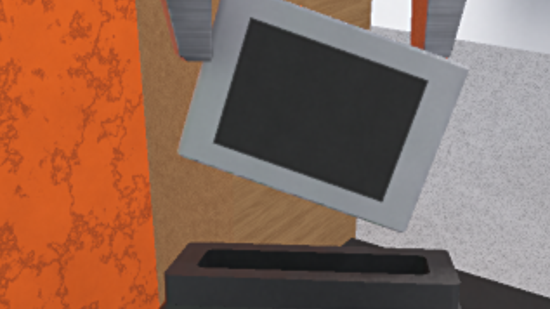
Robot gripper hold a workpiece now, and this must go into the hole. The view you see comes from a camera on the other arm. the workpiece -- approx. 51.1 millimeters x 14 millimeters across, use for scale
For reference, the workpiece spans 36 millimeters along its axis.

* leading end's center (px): [293, 188]
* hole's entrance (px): [313, 261]
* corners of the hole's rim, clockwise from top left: [208, 248], [425, 255], [431, 275], [194, 267]
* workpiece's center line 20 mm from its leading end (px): [323, 100]
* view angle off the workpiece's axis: 76.8°
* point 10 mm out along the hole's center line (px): [314, 218]

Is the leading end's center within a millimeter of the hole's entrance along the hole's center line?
no
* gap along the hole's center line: 17.7 mm
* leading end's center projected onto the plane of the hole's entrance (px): [293, 265]
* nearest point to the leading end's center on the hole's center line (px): [314, 185]
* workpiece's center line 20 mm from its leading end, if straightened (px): [294, 94]

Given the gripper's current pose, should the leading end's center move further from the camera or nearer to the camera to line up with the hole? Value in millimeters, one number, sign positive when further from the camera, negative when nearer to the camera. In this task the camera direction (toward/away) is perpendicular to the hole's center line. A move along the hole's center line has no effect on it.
+3.5

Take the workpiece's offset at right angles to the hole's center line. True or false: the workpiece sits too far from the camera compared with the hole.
False

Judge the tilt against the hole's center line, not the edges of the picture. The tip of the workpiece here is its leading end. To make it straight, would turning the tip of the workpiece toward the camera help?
Yes

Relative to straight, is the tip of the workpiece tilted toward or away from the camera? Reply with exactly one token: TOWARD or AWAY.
AWAY

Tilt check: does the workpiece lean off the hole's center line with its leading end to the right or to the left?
left

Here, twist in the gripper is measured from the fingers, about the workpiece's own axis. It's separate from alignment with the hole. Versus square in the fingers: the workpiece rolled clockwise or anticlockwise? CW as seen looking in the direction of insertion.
clockwise

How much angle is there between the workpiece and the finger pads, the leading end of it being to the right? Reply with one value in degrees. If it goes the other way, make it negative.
-16.6
